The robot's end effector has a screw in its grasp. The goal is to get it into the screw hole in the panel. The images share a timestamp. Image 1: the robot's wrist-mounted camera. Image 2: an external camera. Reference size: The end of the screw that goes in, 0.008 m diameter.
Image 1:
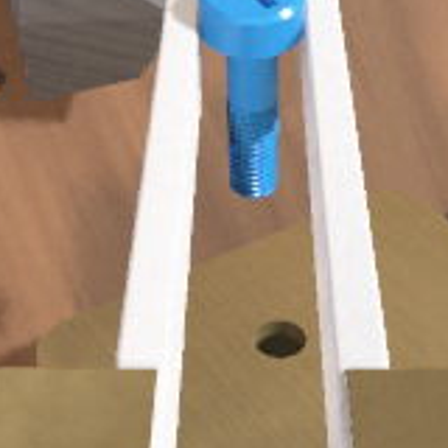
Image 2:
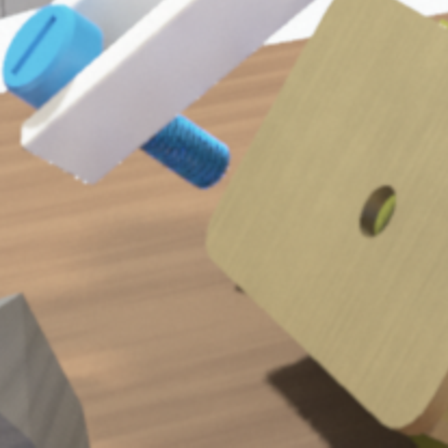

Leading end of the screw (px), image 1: (253, 182)
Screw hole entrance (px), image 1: (279, 338)
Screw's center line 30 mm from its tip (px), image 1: (252, 34)
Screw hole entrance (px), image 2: (377, 211)
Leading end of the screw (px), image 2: (212, 168)
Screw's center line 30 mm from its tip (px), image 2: (73, 72)
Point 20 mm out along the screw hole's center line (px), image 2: (278, 163)
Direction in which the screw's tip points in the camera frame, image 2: [0.69, 0.52, 0.51]
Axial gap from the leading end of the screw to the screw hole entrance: 31.1 mm
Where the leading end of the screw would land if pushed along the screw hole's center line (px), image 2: (369, 242)
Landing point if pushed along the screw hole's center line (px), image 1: (253, 327)

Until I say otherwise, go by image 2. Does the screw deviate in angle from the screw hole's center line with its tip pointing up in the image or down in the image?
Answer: Down

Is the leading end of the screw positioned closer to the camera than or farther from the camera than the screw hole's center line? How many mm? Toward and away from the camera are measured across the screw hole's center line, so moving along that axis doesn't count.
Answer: Closer, 1.7 mm

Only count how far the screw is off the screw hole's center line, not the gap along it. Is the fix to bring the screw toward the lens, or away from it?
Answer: Away from the lens, 1.7 mm.

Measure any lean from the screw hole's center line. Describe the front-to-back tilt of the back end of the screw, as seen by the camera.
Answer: Leaning toward the camera

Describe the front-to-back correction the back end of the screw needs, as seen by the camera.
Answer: Leaning away from the camera
